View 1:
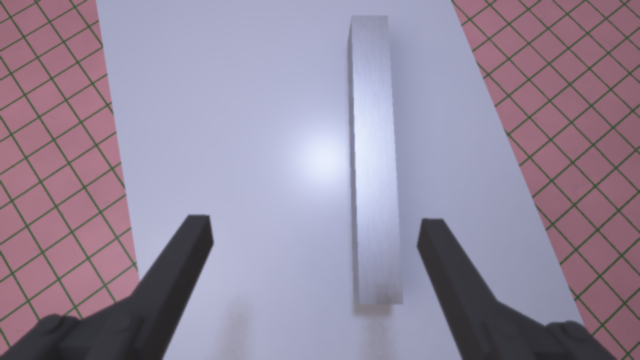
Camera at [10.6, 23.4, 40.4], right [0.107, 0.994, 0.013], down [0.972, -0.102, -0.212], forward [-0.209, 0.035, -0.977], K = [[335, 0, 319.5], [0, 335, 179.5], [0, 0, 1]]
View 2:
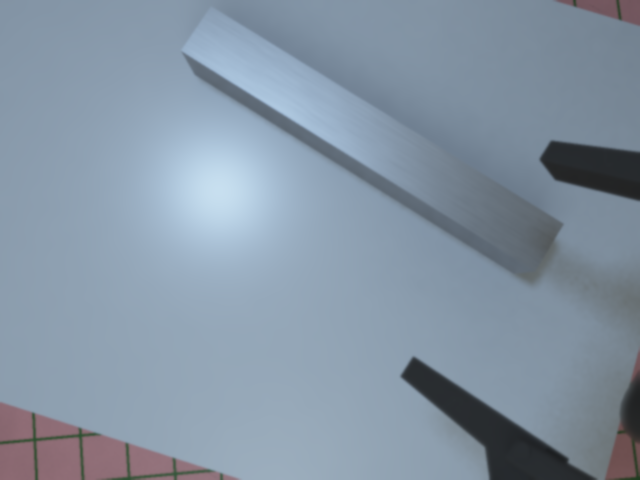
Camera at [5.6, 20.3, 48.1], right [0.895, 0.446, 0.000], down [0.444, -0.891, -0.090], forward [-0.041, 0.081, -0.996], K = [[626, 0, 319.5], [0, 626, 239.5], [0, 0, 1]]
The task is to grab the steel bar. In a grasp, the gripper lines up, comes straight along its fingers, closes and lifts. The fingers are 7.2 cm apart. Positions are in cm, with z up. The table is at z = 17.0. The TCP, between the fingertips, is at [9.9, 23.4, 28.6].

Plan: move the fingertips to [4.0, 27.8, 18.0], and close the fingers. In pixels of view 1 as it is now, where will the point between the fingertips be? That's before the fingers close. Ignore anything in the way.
[368, 149]

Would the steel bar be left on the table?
No

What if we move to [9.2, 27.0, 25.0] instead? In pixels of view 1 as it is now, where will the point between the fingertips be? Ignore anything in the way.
[390, 213]

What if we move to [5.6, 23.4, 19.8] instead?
[308, 172]
